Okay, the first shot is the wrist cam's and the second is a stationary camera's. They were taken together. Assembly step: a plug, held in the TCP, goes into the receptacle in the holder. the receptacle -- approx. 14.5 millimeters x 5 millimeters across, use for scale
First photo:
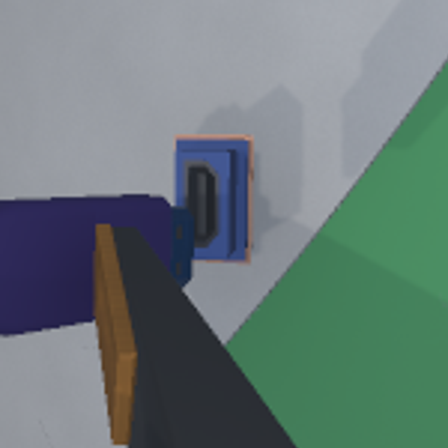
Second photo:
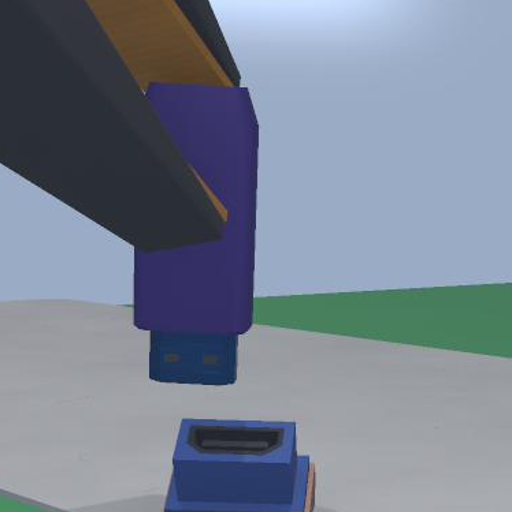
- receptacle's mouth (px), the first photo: [201, 204]
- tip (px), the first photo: [184, 247]
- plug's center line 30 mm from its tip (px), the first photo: [56, 261]
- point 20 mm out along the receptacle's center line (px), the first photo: [179, 215]
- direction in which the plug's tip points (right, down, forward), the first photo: [0.78, -0.04, 0.63]
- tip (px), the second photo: [192, 381]
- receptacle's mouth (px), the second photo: [234, 440]
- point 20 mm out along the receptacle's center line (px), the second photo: [226, 349]
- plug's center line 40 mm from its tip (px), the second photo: [198, 135]
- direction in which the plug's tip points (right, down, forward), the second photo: [-0.06, 0.98, 0.20]
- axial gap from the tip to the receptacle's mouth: 12.5 mm
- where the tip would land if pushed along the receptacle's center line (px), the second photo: [198, 436]
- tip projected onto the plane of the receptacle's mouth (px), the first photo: [197, 238]
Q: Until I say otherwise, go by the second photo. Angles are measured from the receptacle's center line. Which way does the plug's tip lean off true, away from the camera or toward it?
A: Toward
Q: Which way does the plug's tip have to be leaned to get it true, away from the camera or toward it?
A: Away
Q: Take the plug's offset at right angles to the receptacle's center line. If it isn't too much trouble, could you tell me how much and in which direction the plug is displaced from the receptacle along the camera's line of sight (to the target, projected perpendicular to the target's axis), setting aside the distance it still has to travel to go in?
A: 1.9 mm away from the camera
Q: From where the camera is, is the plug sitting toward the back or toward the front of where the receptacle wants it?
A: back
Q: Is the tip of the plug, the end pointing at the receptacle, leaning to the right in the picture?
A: No
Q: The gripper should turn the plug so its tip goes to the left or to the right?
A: So the tip goes to the right.
